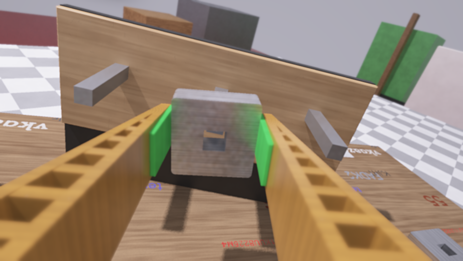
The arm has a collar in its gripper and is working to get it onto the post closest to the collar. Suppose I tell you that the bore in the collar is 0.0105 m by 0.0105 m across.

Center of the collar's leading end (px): (214, 128)
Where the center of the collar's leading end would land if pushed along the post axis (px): (214, 126)
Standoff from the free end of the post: 3 mm
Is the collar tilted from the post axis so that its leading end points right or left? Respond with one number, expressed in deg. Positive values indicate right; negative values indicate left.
-4
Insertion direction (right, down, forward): [0.01, -0.44, 0.90]
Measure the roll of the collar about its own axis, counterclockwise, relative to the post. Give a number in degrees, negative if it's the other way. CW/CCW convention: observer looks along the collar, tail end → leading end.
8
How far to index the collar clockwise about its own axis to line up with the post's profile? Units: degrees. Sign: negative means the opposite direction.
8
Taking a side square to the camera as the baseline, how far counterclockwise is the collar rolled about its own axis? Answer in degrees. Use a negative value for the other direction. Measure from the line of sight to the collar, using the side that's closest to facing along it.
-4
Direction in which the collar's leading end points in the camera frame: [-0.06, -0.45, 0.89]
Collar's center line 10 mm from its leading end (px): (214, 138)
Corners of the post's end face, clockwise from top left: (209, 116), (226, 120), (222, 135), (206, 131)
